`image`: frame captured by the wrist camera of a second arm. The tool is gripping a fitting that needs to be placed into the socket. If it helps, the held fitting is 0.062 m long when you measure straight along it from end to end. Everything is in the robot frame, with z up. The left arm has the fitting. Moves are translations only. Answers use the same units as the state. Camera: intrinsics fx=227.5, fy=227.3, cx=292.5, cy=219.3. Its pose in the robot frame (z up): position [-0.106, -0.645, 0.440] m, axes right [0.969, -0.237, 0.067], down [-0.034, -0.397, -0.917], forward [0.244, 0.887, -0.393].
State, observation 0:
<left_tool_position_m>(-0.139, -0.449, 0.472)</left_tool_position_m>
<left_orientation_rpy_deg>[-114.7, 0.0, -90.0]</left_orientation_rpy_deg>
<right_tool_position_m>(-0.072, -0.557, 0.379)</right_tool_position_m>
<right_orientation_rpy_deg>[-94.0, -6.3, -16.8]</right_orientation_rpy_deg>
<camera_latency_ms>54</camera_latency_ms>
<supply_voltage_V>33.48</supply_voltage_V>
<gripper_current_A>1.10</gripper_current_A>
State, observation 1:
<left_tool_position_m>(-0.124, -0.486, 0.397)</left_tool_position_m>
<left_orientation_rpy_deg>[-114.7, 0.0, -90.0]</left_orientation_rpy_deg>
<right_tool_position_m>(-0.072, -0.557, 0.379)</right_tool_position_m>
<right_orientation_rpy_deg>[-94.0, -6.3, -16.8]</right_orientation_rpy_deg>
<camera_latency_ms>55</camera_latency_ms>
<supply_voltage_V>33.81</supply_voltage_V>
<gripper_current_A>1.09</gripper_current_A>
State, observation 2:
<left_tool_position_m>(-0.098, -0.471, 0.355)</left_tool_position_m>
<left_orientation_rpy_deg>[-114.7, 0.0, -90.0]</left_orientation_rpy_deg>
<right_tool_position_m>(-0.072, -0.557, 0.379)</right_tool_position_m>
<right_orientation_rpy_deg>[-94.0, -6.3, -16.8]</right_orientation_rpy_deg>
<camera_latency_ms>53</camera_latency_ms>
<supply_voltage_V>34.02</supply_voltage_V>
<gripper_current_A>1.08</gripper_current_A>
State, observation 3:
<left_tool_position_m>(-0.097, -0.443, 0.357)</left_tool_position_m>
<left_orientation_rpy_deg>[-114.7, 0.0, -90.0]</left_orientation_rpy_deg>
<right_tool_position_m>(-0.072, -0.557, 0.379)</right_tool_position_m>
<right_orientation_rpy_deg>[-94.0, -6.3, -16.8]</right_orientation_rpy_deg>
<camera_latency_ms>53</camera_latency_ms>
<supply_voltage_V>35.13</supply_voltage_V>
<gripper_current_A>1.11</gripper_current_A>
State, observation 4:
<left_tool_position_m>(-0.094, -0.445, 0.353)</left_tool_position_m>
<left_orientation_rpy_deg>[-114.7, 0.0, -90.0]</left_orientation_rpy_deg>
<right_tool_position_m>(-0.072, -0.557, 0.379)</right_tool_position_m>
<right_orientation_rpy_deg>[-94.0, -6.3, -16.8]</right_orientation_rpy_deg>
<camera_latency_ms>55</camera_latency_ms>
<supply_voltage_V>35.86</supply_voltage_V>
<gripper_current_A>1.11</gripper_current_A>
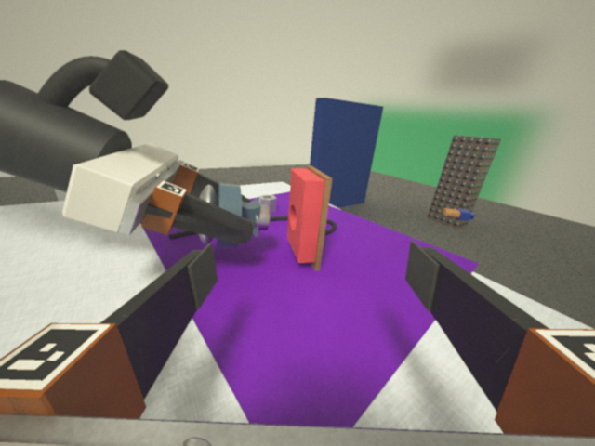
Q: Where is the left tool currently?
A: (-0.094, -0.445, 0.353)
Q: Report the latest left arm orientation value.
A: [-114.7, 0.0, -90.0]
